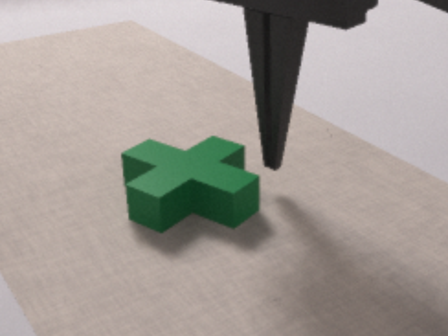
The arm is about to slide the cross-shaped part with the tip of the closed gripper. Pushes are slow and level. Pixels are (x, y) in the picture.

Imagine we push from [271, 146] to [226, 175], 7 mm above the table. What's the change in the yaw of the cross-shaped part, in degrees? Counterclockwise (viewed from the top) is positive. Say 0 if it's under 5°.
-8
